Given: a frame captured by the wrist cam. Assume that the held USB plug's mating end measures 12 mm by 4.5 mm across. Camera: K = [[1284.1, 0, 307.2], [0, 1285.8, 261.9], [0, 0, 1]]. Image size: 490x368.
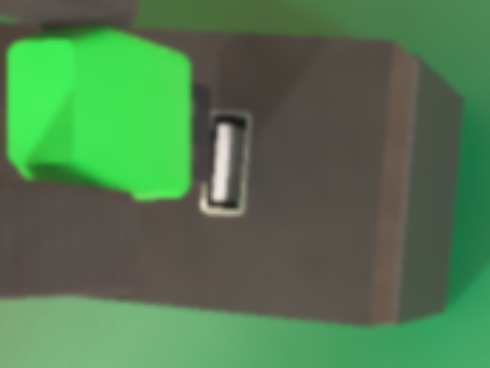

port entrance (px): (226, 162)
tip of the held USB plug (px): (194, 135)
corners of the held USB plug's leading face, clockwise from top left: (178, 88), (211, 87), (211, 183), (178, 184)
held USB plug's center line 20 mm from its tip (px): (118, 119)
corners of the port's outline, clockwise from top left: (212, 113), (248, 115), (240, 211), (204, 208)
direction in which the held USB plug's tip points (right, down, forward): [0.34, 0.00, 0.94]
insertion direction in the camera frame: [0.25, 0.00, 0.97]
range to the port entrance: 16.5 cm
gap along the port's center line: 3.9 mm
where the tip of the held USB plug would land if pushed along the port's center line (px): (204, 138)
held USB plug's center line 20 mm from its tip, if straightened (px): (134, 118)
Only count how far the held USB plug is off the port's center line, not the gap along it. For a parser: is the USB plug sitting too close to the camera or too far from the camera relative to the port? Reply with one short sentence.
It is too far from the camera.
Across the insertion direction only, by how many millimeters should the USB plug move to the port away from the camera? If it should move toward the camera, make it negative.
-3.7 mm
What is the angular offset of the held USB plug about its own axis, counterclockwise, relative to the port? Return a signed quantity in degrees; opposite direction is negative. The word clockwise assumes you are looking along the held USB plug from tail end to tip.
5
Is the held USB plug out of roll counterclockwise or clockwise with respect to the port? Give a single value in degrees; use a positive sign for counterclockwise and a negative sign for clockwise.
5
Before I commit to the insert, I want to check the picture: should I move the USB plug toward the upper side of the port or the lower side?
Move it toward the lower side in the picture.
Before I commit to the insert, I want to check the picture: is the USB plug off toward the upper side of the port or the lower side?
It's off toward the upper side in the picture.
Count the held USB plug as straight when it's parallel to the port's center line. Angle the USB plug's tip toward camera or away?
away
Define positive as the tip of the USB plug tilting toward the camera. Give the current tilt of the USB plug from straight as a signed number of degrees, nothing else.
5
